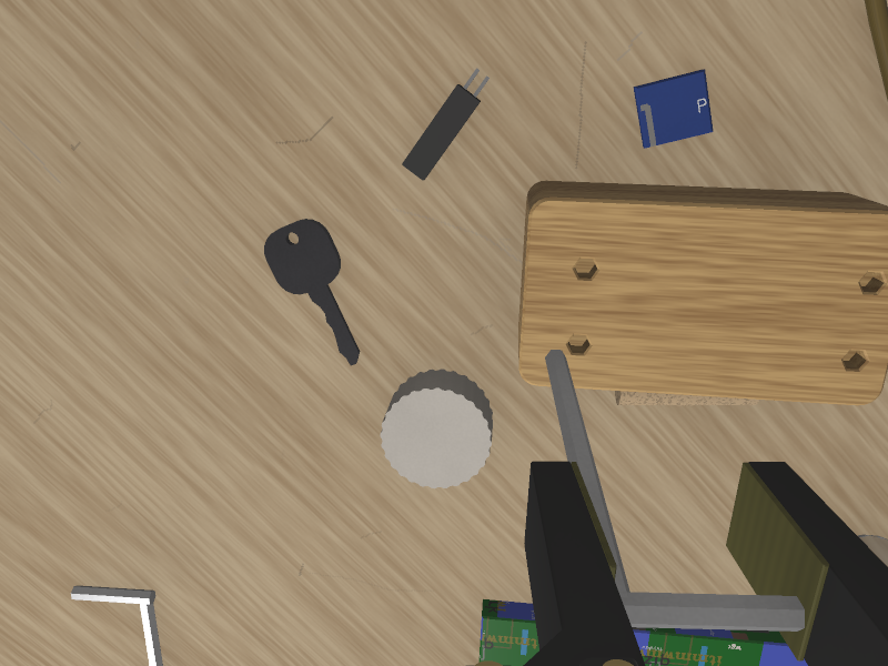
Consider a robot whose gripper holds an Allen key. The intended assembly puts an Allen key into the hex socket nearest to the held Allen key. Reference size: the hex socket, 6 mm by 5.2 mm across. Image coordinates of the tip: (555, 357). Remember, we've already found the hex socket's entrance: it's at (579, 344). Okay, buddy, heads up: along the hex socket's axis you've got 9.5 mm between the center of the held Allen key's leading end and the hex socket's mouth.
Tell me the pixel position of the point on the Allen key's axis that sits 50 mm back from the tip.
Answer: (586, 483)
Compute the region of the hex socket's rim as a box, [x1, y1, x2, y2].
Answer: [568, 335, 589, 354]
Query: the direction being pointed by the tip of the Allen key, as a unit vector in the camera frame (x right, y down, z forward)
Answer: [0.01, -0.46, 0.89]
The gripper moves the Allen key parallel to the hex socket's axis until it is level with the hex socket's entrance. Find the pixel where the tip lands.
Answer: (553, 344)
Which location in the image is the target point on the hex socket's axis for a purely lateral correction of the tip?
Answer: (582, 357)
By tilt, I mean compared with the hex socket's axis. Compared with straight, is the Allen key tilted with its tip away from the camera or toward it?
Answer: It's tilted with its tip toward the camera.
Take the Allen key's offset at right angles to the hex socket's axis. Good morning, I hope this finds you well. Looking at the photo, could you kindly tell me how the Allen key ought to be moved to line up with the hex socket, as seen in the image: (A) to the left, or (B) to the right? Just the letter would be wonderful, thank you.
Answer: B
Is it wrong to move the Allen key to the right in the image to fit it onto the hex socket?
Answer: No
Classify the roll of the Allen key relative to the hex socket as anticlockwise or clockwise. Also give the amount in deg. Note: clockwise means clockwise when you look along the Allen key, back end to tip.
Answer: 0 deg
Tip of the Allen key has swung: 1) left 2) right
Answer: 1
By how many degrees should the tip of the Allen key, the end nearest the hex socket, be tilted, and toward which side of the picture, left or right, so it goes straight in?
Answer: 2° to the right
